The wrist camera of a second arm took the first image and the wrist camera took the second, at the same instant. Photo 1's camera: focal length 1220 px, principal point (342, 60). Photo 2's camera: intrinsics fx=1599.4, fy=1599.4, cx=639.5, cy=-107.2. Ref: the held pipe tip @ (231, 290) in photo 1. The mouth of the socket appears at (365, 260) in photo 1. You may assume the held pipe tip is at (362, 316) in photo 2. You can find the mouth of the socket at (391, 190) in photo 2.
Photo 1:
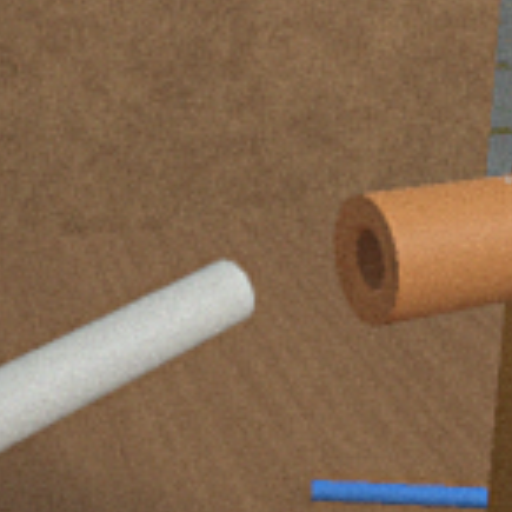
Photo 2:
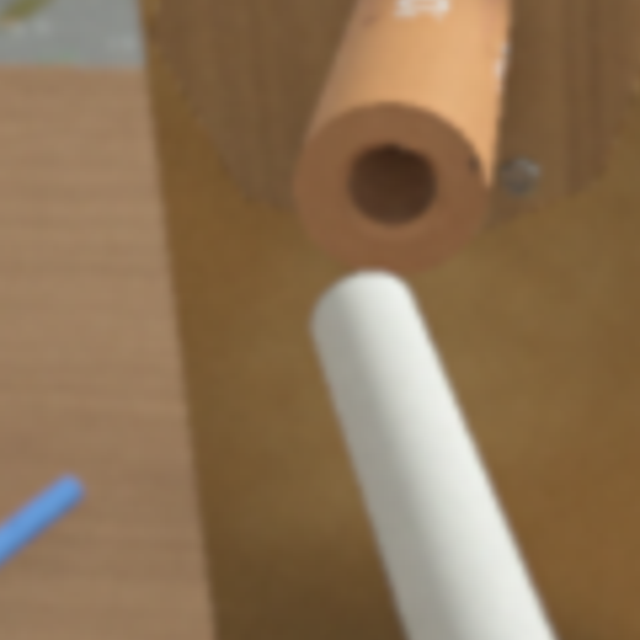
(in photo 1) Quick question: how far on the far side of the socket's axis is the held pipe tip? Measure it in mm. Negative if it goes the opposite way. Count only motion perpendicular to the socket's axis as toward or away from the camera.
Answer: 1
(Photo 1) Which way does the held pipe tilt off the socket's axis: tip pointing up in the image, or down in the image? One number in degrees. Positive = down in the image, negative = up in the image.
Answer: -15
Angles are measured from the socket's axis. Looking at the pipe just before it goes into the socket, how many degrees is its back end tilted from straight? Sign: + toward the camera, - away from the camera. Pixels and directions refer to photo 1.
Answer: +15°
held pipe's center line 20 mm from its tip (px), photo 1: (106, 354)
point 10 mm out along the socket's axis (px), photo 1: (299, 270)
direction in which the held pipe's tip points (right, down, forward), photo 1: [0.67, -0.25, 0.70]
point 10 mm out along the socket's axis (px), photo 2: (378, 243)
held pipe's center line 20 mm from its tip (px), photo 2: (424, 486)
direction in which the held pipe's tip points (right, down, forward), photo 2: [-0.37, -0.37, 0.85]
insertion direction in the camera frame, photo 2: [-0.04, -0.29, 0.96]
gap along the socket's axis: 20 mm
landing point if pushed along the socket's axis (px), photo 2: (389, 203)
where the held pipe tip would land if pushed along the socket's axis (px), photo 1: (363, 268)
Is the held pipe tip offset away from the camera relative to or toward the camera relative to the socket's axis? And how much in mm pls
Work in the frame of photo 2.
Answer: 1 mm away
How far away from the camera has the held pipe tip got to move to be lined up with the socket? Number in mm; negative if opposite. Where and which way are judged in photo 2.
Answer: -1
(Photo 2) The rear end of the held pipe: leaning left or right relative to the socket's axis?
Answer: right
